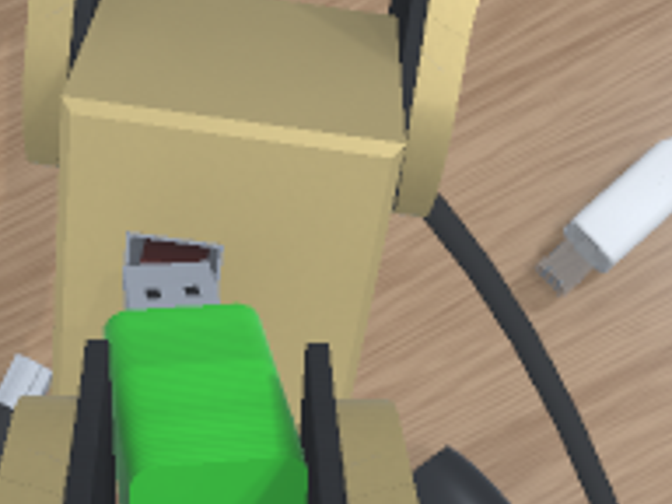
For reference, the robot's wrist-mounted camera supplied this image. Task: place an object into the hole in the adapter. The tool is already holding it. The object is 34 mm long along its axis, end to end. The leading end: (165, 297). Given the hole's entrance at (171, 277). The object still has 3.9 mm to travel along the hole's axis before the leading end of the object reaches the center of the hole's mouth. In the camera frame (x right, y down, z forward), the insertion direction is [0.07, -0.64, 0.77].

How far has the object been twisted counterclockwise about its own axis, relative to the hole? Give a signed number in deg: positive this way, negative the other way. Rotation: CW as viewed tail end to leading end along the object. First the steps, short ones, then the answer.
Across its leading end, its midline runs from (123, 299) to (207, 294)
Matched to the hole, that would run from (123, 296) to (207, 298)
So it's rolled about 5° counterclockwise
So: 5
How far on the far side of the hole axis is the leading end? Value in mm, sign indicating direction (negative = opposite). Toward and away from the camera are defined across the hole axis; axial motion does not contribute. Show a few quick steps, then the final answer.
Leading end at (165, 297), hole at (171, 277)
Gap along the axis ≈ 3.9 mm
Pushed straight in, it lands at (170, 276)
Its miss has a component of 1.0 px toward the camera
Scale that way ≈ 8.98 px/mm
Offset = 1.0 / 8.98 = 0.1 mm
So: -0.1
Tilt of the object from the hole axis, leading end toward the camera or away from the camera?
away
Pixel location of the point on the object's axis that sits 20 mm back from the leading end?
(193, 416)
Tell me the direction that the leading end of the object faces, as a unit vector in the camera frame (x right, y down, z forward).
[-0.15, -0.61, 0.78]
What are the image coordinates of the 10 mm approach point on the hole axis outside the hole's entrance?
(160, 333)
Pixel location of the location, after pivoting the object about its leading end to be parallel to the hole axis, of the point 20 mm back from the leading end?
(140, 423)
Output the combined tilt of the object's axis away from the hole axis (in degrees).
13
